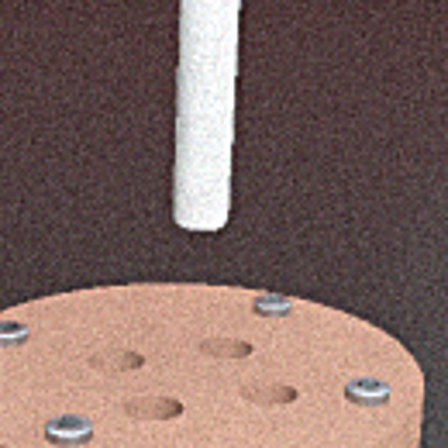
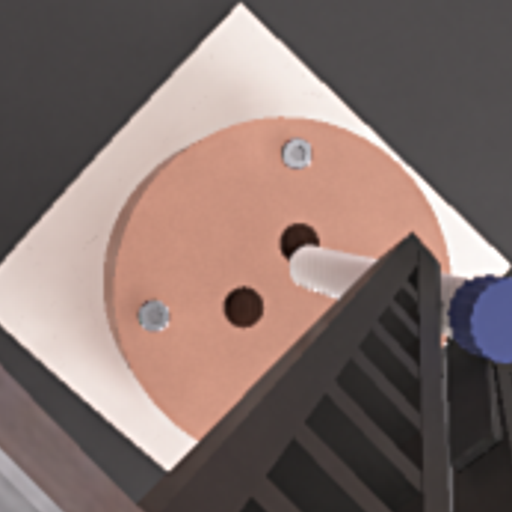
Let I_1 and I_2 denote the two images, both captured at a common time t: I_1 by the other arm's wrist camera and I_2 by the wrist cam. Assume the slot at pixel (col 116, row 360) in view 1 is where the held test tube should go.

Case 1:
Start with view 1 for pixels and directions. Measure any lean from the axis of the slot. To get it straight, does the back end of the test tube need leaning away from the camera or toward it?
Away from the camera
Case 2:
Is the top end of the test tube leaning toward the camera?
Yes
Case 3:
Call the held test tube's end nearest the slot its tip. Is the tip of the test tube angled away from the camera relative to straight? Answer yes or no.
yes
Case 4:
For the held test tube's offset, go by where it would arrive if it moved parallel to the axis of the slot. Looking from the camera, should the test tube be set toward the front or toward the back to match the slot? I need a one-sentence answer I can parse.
It should be set toward the front.
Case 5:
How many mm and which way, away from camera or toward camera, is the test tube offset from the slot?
3.5 mm away from the camera.
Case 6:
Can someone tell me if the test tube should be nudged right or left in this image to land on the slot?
It should be nudged left.
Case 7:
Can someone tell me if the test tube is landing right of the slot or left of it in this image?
It's landing right of it.
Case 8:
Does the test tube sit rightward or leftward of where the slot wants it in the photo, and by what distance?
Rightward, 12.3 mm
